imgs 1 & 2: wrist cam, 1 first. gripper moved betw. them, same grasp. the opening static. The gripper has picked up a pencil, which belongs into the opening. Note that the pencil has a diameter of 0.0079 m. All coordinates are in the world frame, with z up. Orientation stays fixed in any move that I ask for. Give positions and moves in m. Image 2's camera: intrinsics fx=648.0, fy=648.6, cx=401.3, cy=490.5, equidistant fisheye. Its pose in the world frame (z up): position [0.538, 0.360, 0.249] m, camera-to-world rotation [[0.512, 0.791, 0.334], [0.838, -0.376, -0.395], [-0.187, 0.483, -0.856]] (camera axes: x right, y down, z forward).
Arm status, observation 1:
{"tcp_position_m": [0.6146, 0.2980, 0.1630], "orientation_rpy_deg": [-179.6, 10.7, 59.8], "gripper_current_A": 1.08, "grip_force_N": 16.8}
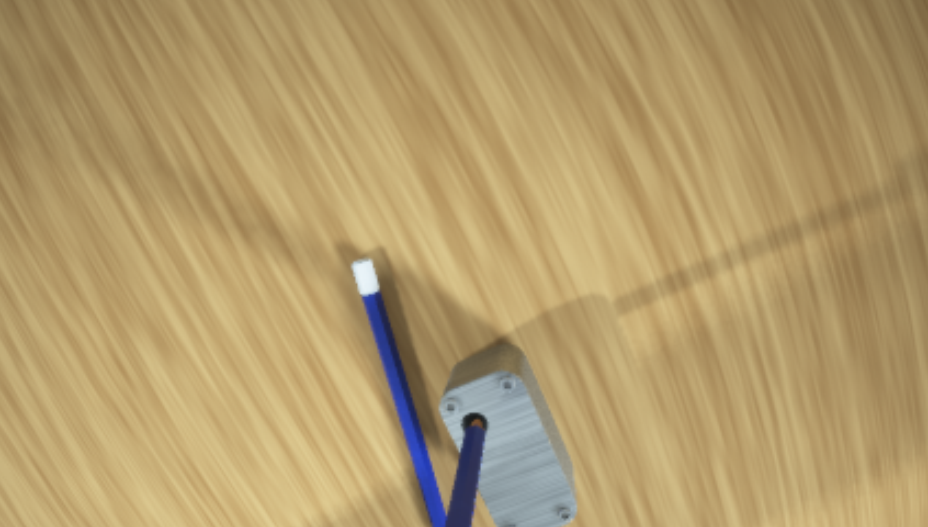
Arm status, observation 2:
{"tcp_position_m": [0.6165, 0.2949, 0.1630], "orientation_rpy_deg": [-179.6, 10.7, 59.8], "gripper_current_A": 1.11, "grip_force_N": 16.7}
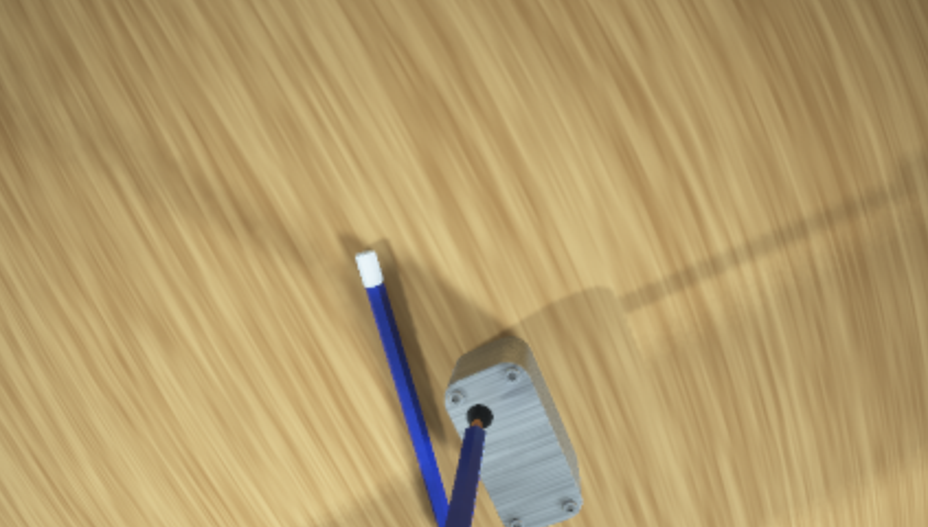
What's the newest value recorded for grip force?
16.7 N

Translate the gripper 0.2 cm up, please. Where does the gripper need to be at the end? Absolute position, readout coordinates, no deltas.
[0.6165, 0.2949, 0.1650]
